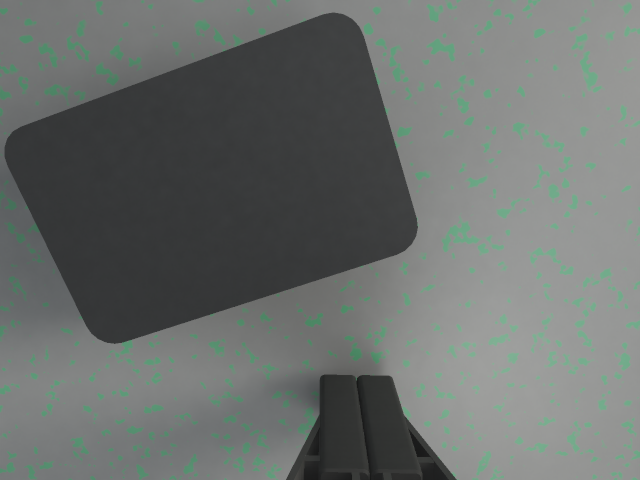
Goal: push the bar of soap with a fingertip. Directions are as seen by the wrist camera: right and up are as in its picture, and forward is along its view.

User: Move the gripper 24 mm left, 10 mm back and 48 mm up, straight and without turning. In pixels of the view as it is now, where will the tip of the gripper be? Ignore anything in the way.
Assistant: [275, 250]

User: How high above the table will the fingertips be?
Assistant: 6 mm

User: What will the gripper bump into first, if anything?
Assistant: The bar of soap

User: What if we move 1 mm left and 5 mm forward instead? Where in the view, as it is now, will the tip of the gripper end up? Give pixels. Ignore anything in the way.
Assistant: [351, 396]
